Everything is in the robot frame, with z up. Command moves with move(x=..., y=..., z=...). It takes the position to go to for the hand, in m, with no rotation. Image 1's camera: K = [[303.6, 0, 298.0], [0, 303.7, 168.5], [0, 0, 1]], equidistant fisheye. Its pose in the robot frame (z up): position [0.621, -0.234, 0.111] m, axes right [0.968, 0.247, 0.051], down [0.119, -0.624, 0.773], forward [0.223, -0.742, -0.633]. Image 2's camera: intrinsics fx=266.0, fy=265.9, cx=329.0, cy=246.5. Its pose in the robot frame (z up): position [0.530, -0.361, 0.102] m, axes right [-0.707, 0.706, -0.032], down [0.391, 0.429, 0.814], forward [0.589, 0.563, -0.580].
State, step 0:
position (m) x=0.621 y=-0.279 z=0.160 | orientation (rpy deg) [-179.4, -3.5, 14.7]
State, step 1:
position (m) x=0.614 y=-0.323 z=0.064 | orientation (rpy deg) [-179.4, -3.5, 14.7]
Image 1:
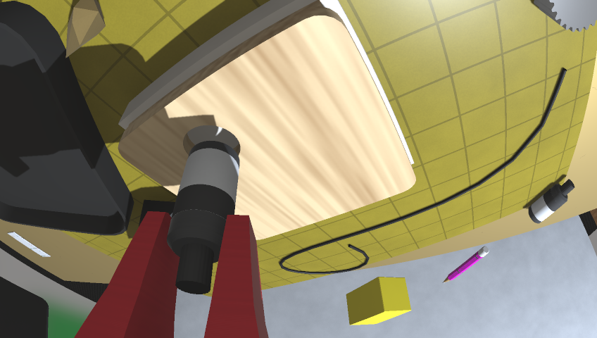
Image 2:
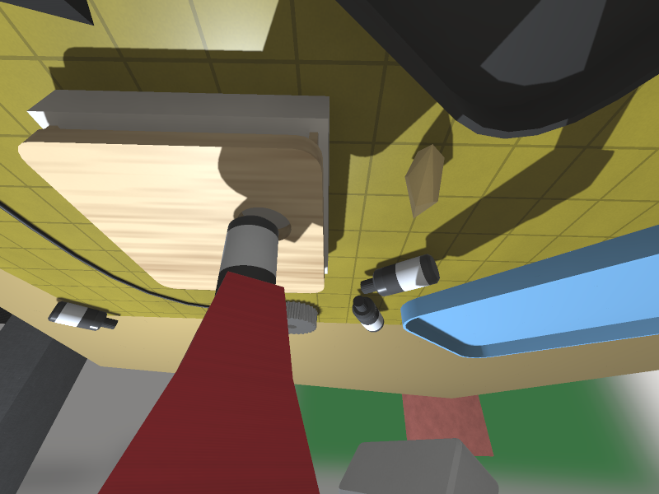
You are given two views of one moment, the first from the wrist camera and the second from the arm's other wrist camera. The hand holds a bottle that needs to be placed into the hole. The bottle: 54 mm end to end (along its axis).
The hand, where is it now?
x=0.614 y=-0.323 z=0.064
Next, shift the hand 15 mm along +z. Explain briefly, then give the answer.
Now at x=0.614 y=-0.323 z=0.064
Move by x=0.000 y=0.000 z=0.015
x: 0.614 + 0.000 = 0.614
y: -0.323 + 0.000 = -0.323
z: 0.064 + 0.015 = 0.079
So: move(x=0.614, y=-0.323, z=0.079)
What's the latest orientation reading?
[-179.4, -3.5, 14.7]
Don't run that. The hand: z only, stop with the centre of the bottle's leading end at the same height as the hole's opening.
move(x=0.614, y=-0.323, z=0.062)
